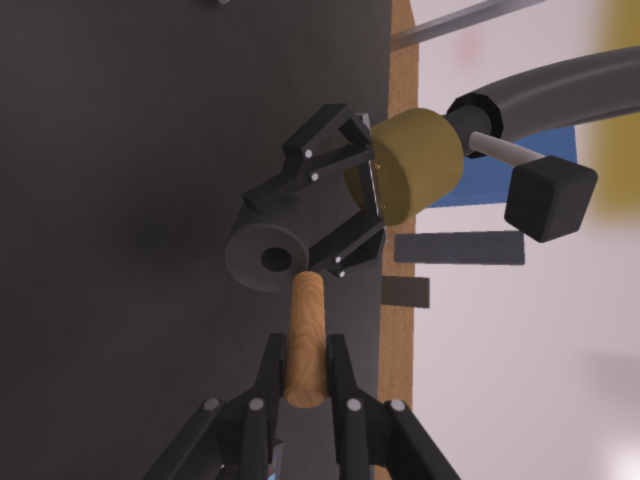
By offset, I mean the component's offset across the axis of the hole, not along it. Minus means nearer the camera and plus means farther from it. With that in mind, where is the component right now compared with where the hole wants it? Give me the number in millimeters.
+11.6 mm

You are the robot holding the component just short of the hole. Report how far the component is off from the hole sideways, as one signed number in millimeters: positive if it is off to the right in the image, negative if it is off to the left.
+21.0 mm

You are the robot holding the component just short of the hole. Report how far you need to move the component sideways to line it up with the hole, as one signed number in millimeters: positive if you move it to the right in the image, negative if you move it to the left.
-21.0 mm
